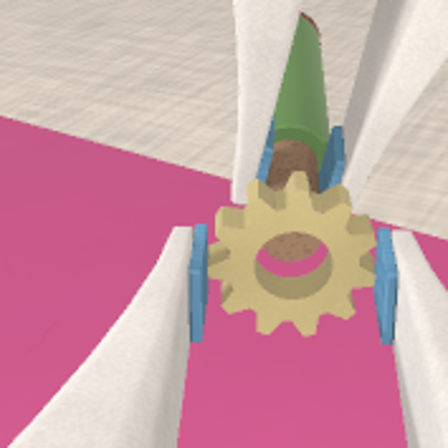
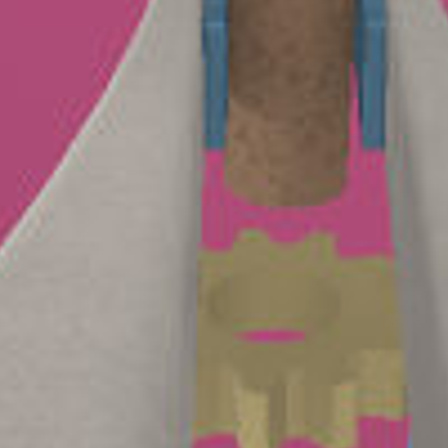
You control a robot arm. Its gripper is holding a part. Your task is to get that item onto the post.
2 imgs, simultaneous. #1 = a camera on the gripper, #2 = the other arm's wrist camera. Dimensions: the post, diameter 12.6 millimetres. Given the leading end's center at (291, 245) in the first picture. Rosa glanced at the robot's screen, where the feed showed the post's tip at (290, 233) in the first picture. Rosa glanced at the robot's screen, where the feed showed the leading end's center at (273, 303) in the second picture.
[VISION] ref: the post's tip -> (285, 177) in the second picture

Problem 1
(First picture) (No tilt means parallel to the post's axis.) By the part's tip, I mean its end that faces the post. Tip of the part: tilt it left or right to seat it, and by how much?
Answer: Right by 3°

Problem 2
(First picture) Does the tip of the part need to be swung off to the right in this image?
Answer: Yes.

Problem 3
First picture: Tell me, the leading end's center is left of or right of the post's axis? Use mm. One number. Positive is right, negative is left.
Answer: 0.1

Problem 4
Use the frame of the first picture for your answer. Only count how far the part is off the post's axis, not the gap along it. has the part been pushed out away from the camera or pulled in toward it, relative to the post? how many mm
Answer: pulled in toward the camera, 4.4 mm

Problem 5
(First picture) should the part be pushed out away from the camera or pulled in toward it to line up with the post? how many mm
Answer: pushed out away from the camera, 4.4 mm
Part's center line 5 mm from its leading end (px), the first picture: (292, 259)
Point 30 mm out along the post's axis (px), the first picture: (292, 324)
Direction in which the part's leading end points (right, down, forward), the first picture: [-0.05, -0.38, 0.92]
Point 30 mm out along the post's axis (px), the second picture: (275, 436)
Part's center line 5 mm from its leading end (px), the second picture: (274, 348)
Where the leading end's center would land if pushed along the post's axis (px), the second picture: (277, 199)
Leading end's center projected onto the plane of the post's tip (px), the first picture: (290, 213)
